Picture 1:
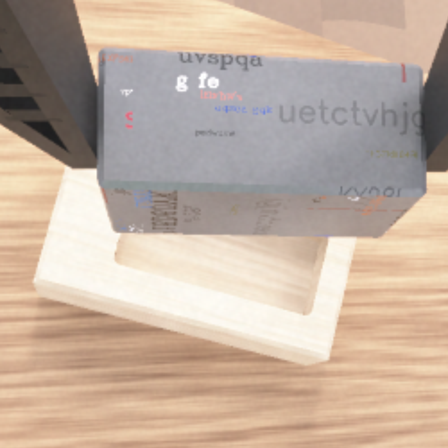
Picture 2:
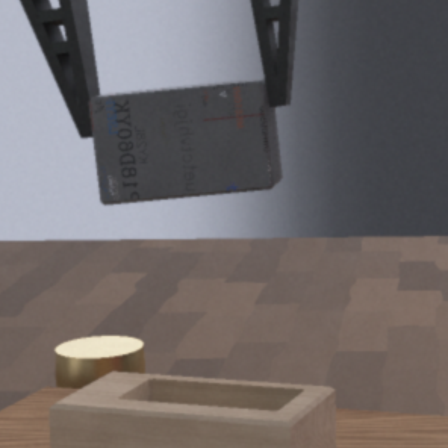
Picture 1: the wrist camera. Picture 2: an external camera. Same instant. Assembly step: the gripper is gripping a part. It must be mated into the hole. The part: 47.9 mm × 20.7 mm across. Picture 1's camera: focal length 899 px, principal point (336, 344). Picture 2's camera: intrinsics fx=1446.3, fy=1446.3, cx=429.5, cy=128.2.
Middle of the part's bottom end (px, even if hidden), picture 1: (250, 179)
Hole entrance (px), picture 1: (224, 248)
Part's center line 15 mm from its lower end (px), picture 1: (258, 153)
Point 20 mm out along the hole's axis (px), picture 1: (238, 231)
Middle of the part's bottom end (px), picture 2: (193, 193)
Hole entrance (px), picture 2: (211, 394)
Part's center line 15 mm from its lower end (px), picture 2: (187, 139)
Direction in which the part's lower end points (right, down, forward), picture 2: [0.10, 0.99, 0.08]
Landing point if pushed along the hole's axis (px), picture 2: (199, 392)
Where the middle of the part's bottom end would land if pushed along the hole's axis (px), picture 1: (209, 240)
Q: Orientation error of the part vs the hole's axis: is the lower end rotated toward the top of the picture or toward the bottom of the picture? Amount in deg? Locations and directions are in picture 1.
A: 1.3° down
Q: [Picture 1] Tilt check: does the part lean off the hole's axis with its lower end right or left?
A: Right
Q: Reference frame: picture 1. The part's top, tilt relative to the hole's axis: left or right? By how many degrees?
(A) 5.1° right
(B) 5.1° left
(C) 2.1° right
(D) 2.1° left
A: B
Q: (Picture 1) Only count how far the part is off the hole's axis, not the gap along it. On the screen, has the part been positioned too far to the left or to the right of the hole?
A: It has been positioned too far to the left.
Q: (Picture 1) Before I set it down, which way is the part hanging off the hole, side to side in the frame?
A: Left
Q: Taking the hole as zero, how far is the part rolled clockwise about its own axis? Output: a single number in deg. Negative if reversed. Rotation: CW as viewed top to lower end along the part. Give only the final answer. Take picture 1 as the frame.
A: -14.3
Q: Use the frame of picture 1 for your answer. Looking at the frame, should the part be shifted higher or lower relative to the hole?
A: Lower
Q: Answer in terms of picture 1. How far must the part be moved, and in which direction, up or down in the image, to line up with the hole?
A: 1.6 mm down
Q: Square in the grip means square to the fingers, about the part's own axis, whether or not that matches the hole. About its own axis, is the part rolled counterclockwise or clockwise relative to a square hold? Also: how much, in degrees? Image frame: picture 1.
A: 0.3° clockwise
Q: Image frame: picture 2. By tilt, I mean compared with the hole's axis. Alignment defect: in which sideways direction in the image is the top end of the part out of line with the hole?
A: Left
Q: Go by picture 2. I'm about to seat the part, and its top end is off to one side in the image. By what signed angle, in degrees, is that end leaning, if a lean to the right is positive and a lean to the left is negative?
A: -4.8°
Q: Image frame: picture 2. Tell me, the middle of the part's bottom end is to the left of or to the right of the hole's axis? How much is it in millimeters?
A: 3.3 mm left
